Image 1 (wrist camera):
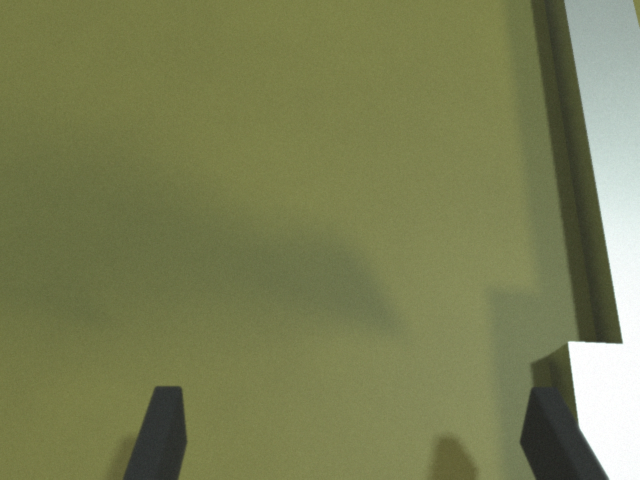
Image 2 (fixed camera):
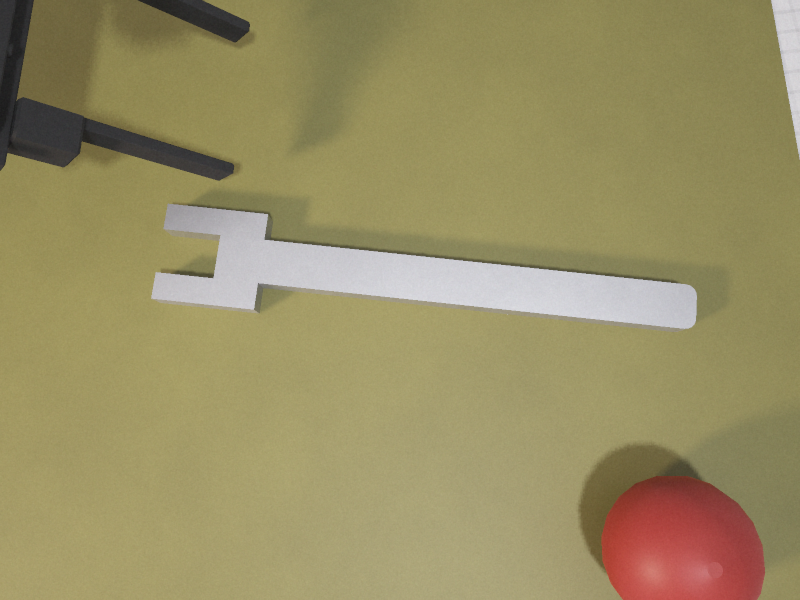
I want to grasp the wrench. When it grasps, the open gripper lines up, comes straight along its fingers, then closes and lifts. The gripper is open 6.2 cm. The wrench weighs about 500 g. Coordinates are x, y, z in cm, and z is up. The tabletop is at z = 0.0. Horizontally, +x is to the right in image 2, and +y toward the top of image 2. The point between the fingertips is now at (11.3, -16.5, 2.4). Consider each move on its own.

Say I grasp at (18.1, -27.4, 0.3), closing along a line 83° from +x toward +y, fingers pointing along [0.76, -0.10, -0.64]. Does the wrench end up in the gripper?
No

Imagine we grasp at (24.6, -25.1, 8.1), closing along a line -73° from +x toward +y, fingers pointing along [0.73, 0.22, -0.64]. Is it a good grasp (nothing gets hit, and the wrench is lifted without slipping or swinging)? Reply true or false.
false

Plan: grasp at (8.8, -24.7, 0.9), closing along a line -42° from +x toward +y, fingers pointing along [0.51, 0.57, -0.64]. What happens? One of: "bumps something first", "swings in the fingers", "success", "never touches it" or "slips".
slips
